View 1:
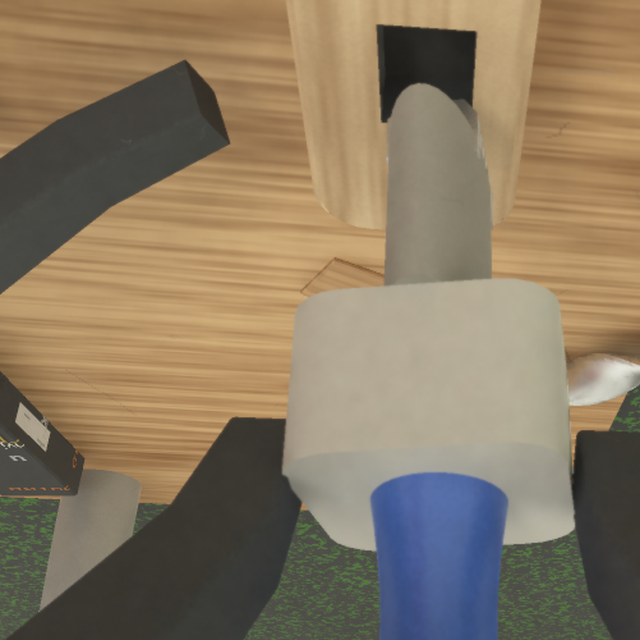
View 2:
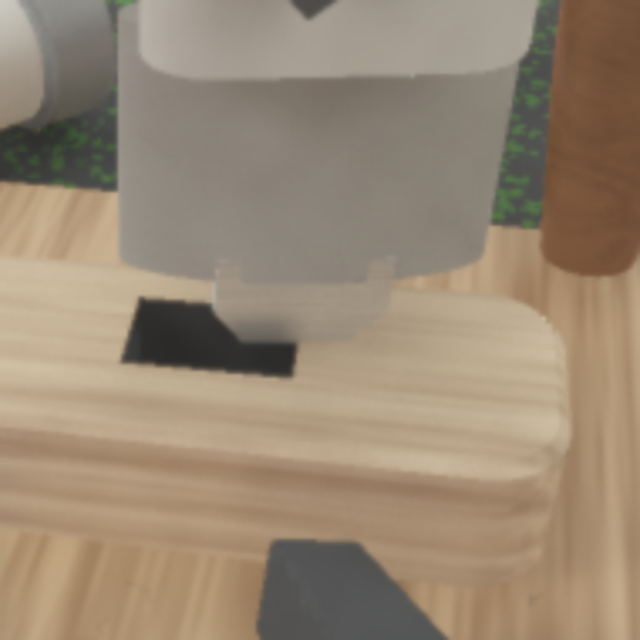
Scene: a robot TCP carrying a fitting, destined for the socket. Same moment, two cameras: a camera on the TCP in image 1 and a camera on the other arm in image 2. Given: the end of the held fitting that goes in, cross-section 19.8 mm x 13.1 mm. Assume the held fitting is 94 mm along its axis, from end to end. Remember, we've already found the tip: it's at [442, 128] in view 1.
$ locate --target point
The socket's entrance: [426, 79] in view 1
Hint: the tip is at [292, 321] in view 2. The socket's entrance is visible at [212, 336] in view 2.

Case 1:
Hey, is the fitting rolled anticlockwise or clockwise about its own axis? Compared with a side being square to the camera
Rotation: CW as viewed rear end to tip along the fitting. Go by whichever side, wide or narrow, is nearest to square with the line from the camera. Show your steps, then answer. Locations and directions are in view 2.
Across its tip, its midline runs from [240, 322] to [345, 321]
Square to the camera, that would run from [240, 318] to [345, 325]
So it's rolled about 8° anticlockwise
So: anticlockwise

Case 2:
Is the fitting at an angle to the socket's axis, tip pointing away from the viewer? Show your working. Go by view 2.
Tip at [292, 321]
30 mm back along its center line: [312, 93]
If it were straight, that would be at [311, 97]
The difference has a component of 4.3 px away from the viewer
At about 4.33 px/mm, that's 4.3 / 4.33 = 1.0 mm
Its rear end leans asin(1.0 / 30) = 2° that way, so its tip points toward the viewer
So: no

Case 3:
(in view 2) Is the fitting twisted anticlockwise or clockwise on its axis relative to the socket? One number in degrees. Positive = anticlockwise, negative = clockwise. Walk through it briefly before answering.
Across its tip, its midline runs from [240, 322] to [345, 321]
Matched to the socket, that would run from [240, 317] to [345, 326]
So it's rolled about 10° anticlockwise
So: 10

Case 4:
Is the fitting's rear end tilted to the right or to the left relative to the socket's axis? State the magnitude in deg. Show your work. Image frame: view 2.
Tip at [292, 321]
30 mm back along its center line: [312, 93]
If it were straight, that would be at [311, 97]
The difference has a component of 1.6 px to the right
At about 9.45 px/mm, that's 1.6 / 9.45 = 0.2 mm
Its rear end leans asin(0.2 / 30) = 0° that way
So: 0°

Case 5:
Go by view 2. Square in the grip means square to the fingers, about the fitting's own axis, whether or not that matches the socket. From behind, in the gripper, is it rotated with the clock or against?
against

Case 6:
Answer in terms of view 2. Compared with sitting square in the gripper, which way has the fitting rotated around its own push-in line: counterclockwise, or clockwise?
It has rotated counterclockwise, by 10 degrees.

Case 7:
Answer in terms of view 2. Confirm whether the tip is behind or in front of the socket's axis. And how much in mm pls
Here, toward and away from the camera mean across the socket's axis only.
behind, 1.9 mm

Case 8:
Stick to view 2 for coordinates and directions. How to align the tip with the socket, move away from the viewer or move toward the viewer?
toward

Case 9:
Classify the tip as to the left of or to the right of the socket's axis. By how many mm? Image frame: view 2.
right, 9.5 mm
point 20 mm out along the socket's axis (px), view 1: [419, 188]
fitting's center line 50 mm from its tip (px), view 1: [440, 422]
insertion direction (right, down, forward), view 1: [0.00, -0.88, 0.47]
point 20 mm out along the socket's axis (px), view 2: [218, 195]
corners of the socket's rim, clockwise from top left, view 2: [138, 296], [303, 310], [293, 379], [119, 362]
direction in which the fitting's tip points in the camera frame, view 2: [0.07, 0.78, 0.62]
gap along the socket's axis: 1.3 mm
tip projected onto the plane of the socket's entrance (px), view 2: [291, 330]
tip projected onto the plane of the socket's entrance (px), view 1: [443, 122]
